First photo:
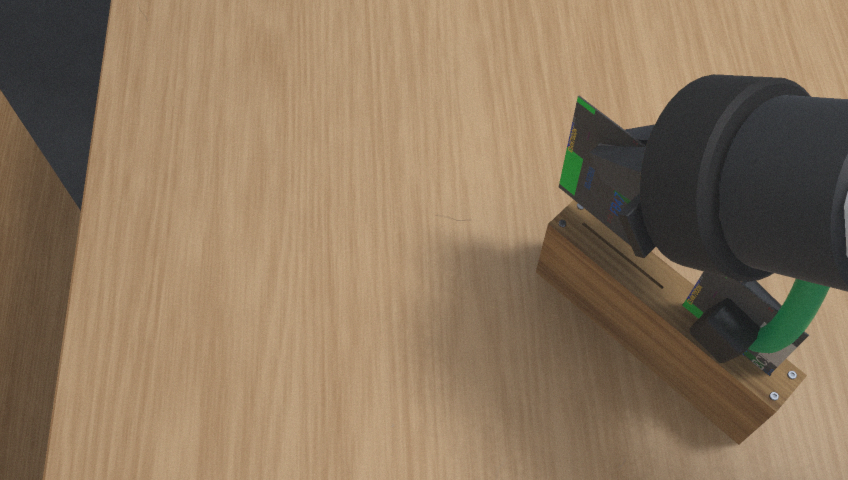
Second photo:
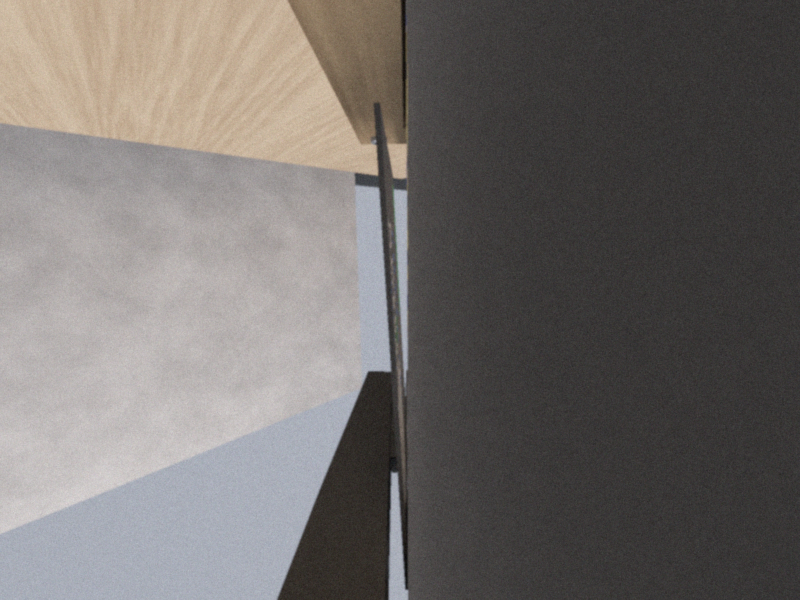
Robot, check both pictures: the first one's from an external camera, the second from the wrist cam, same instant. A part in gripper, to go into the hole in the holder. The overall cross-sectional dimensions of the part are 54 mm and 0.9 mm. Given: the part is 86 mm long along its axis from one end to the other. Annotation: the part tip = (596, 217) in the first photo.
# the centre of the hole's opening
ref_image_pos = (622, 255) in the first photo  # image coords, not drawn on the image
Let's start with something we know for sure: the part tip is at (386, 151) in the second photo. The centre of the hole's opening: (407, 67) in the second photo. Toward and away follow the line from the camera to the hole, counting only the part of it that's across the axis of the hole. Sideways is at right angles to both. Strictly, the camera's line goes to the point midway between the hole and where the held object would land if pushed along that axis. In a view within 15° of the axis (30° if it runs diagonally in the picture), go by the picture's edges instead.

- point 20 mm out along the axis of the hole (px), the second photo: (408, 207)
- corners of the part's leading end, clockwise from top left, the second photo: (374, 106), (380, 105), (392, 173), (389, 173)
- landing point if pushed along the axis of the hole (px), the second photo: (386, 121)
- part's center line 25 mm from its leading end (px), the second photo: (393, 262)
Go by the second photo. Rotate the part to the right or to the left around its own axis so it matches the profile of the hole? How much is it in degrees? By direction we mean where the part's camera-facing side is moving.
0 degrees
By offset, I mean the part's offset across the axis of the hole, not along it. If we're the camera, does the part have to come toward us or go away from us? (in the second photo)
toward us
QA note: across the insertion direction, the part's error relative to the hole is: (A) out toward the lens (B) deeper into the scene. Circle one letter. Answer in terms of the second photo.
B
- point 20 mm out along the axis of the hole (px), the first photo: (629, 237)
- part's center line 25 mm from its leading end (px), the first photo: (603, 195)
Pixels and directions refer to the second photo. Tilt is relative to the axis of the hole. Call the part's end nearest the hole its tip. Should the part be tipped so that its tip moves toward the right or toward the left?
Its tip should move toward the right.
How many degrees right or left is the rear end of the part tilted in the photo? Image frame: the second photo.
3° right.
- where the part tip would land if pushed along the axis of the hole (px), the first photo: (594, 223)
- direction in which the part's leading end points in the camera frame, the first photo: [0.03, 0.44, 0.90]
